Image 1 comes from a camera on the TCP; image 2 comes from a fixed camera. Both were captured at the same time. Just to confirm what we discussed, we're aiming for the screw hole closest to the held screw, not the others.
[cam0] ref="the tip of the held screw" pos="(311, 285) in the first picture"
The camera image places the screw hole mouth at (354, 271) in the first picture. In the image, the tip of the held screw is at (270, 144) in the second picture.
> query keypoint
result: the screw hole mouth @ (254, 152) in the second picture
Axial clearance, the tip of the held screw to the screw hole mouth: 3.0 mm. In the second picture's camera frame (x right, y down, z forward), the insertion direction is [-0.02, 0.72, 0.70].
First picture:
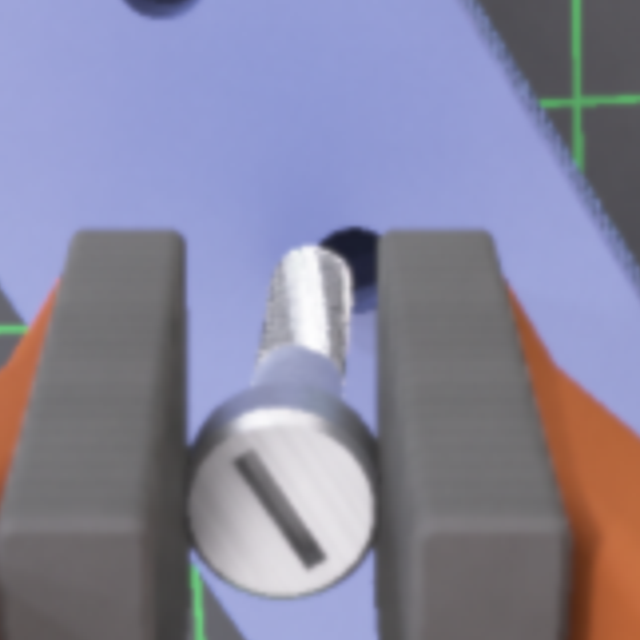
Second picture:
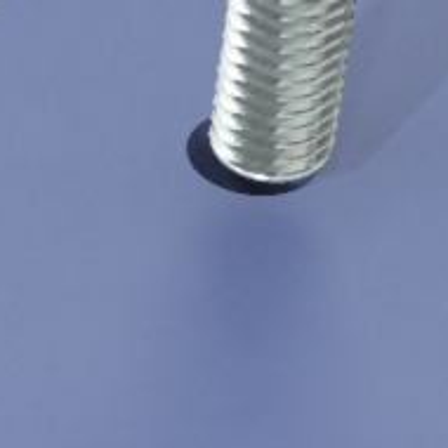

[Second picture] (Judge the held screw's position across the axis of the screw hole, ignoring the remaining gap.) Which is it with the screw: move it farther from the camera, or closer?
Move it farther from the camera, 3 mm.
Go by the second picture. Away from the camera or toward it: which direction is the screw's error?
Toward the camera.
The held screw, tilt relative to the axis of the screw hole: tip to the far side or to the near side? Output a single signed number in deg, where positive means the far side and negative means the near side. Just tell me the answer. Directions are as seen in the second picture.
3
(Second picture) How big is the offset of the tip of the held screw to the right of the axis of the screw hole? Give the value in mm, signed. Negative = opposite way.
1
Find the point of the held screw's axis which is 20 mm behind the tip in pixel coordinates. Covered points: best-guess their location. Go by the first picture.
(299, 371)
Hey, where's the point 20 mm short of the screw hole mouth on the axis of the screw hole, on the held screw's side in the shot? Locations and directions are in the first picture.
(362, 353)
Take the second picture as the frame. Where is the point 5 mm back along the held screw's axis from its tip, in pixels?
(282, 64)
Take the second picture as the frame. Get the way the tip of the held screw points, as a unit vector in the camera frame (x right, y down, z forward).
[-0.02, 0.68, 0.73]
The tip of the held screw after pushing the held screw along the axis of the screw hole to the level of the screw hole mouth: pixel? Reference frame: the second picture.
(263, 193)
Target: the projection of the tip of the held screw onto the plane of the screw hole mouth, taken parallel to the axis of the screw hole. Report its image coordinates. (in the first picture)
(311, 274)
